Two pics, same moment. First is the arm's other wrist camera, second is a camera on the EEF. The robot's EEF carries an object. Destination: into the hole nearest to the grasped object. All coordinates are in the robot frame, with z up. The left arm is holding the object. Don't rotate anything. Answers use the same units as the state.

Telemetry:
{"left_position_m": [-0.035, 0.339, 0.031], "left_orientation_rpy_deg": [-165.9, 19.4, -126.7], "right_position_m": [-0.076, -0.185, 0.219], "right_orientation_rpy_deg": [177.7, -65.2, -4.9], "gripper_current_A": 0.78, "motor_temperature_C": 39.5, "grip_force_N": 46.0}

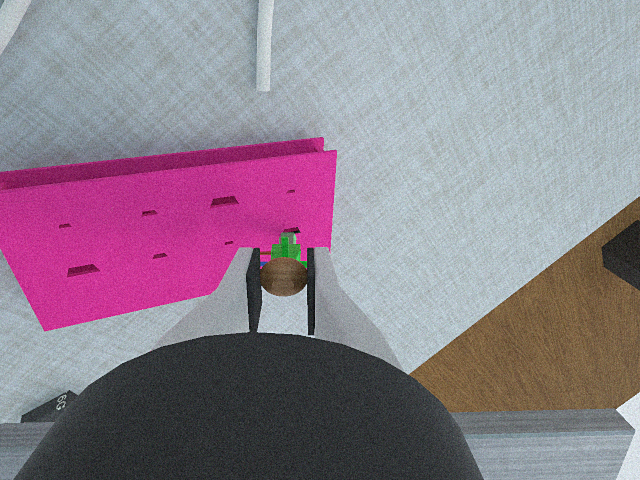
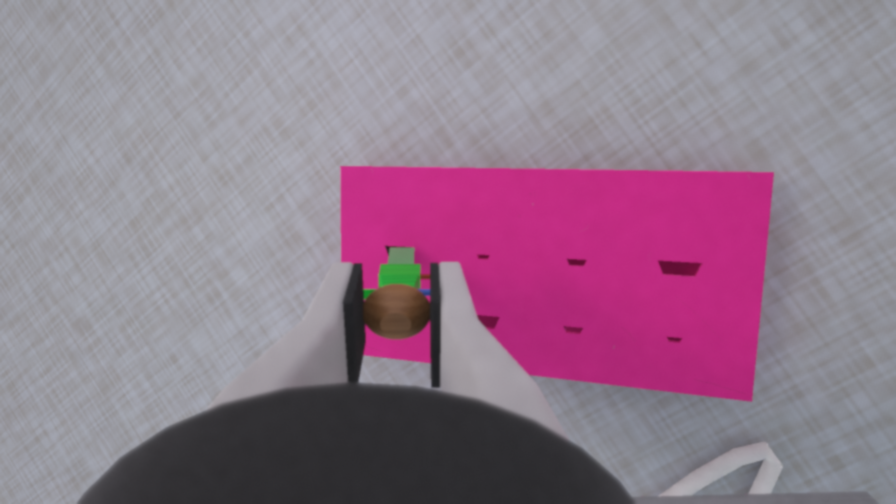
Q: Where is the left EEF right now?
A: [-0.035, 0.339, 0.031]
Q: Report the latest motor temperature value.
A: 39.5 C
